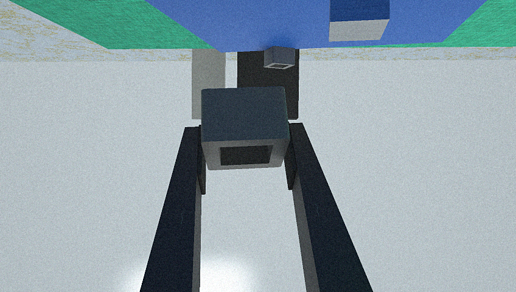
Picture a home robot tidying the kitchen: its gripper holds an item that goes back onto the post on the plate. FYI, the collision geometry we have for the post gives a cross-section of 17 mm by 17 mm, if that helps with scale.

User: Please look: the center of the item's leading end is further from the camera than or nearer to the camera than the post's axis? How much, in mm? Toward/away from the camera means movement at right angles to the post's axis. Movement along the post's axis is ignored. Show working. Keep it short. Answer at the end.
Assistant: Leading end at (242, 107), post at (356, 31)
Gap along the axis ≈ 21.1 mm
Pushed straight on, it lands at (244, 54)
Its miss has a component of 22.4 px further from the camera
Scale that way ≈ 0.95 px/mm
Offset = 22.4 / 0.95 = 23.6 mm
Answer: 23.6 mm further
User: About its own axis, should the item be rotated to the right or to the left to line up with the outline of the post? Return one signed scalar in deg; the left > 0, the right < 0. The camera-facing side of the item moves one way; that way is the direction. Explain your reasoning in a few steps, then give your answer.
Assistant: Across its leading end, its midline runs from (204, 108) to (280, 106)
Matched to the post, that would run from (206, 112) to (280, 101)
So it's rolled about 13° to the right
Answer: 13
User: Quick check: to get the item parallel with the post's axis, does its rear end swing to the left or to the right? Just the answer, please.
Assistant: Left
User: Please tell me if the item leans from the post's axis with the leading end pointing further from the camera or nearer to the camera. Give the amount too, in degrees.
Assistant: 19 degrees further
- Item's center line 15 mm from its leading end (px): (244, 142)
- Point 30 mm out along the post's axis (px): (355, 124)
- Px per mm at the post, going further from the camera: 1.3
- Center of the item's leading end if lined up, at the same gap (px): (355, 96)
